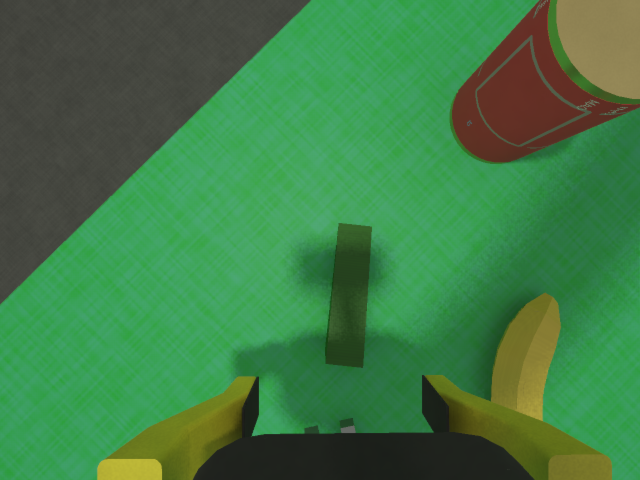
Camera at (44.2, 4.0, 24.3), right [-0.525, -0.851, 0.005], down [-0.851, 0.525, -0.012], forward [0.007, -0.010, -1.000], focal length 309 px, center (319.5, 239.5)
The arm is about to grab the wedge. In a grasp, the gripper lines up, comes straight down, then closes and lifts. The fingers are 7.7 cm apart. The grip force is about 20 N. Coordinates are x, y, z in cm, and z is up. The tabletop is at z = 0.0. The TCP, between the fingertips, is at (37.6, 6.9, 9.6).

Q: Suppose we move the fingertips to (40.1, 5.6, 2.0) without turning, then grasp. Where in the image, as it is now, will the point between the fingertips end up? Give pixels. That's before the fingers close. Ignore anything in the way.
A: (329, 304)

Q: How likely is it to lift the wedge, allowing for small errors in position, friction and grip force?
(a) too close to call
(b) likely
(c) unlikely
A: a
